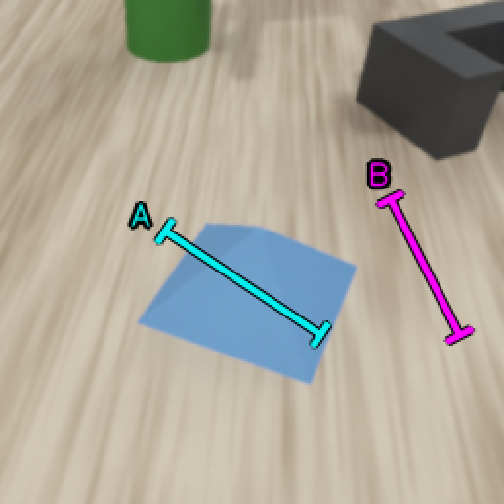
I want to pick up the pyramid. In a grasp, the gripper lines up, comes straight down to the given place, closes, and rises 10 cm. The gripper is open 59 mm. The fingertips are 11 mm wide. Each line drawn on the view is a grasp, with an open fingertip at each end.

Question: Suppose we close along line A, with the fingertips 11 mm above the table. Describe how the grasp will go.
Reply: It slips out of the fingers as they lift.
